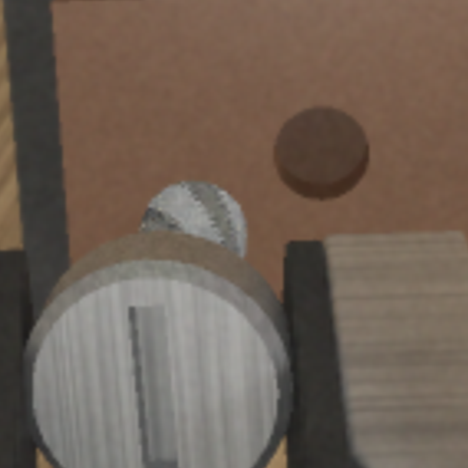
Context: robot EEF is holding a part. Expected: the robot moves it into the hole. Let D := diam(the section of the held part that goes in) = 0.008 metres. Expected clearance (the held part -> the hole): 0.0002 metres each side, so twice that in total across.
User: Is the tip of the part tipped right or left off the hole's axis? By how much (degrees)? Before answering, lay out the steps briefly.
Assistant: Tip at (194, 229)
30 mm back along its center line: (161, 366)
If it were straight, that would be at (161, 366)
The difference has a component of 0.0 px right
At about 17.29 px/mm, that's 0.0 / 17.29 = 0.0 mm
Its tail end leans asin(0.0 / 30) = 0° that way
=> 0°

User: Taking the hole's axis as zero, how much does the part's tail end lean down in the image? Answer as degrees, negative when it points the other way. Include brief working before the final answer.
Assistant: Tip at (194, 229)
30 mm back along its center line: (161, 366)
If it were straight, that would be at (161, 366)
The difference has a component of 0.0 px down in the image
At about 16.34 px/mm, that's 0.0 / 16.34 = 0.0 mm
Its tail end leans asin(0.0 / 30) = 0° that way
=> 0
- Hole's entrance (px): (321, 153)
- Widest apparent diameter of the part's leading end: 103 px
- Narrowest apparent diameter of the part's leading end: 99 px
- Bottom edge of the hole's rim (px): (320, 200)
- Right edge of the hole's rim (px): (369, 154)

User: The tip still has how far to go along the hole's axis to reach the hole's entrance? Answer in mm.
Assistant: Unclear from nearly end-on: probably 24 to 40 mm. A side view would help.
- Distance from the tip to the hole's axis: 9.6 mm
